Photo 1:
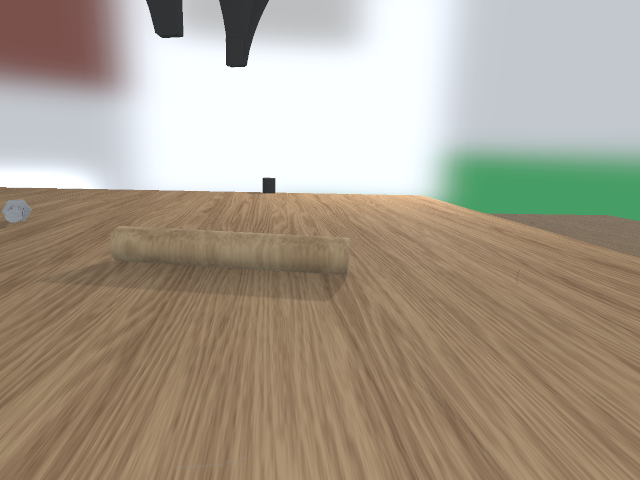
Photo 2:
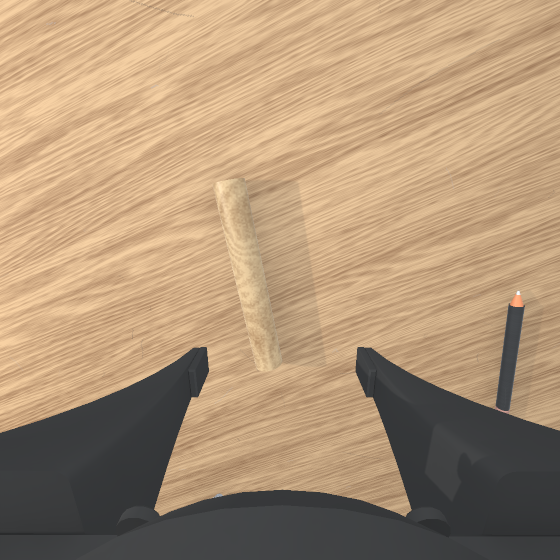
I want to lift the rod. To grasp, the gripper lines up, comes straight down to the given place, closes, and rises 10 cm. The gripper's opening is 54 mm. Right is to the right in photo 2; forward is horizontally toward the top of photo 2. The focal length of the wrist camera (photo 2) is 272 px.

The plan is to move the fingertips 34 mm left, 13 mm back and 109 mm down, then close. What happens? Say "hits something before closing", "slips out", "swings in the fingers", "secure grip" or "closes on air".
secure grip
